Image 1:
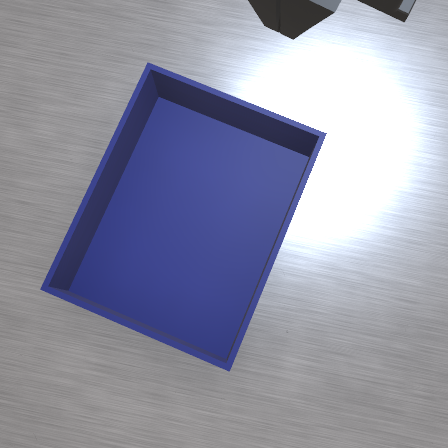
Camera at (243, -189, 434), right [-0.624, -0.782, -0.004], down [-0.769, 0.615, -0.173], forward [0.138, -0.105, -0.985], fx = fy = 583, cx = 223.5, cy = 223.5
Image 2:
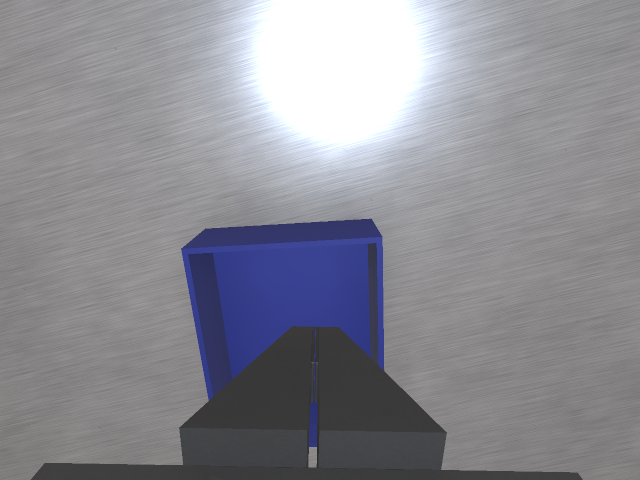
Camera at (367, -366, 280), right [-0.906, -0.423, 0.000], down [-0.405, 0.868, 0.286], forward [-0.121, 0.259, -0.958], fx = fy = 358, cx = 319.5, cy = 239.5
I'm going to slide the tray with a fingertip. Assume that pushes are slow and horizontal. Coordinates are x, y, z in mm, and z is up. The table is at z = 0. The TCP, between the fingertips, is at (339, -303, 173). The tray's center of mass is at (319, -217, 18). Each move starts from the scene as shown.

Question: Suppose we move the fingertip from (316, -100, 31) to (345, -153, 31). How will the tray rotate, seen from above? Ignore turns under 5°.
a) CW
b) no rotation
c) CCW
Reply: a

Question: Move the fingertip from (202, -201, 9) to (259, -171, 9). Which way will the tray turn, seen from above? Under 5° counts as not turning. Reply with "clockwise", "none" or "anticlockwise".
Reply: clockwise

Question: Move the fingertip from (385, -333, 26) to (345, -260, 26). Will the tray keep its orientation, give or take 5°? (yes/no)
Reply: yes

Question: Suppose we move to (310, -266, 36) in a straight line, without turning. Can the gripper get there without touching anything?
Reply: Yes.

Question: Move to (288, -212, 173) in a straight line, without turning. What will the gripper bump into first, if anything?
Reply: Nothing

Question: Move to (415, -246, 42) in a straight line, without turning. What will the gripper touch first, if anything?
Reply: The tray

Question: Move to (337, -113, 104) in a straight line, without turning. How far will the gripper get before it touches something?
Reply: All the way
